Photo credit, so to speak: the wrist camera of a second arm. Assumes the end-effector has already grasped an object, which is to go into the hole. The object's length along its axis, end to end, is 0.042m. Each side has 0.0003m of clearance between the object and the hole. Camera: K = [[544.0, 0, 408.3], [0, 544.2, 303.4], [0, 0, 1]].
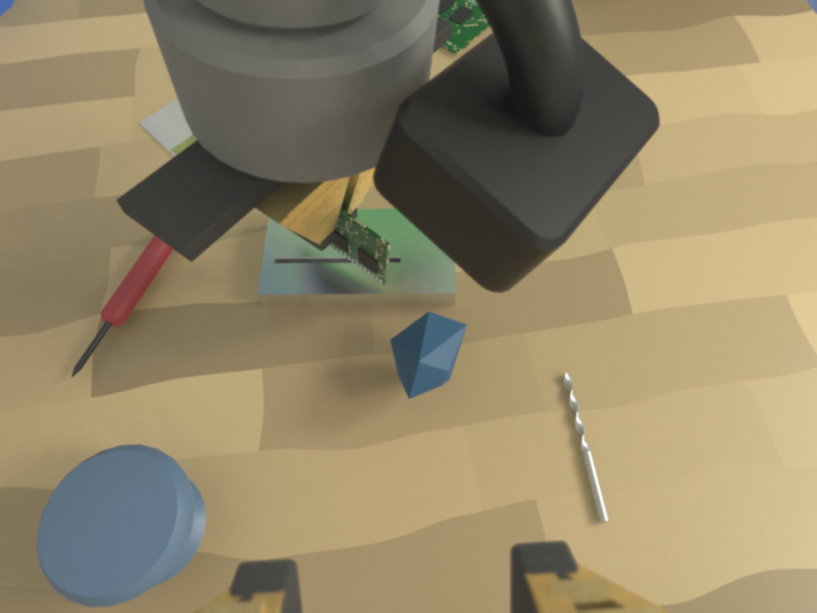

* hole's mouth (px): [337, 259]
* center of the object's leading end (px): [334, 246]
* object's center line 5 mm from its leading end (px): [333, 242]
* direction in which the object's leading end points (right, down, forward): [-0.06, 0.27, 0.96]
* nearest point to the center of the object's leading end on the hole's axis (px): [334, 246]
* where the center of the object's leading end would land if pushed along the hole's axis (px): [337, 260]
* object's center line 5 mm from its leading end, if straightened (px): [332, 240]
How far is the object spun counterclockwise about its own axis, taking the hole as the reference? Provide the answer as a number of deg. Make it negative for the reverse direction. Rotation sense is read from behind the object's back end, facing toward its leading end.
-36
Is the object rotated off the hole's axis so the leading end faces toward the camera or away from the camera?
away
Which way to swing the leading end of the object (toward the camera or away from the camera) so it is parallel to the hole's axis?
toward
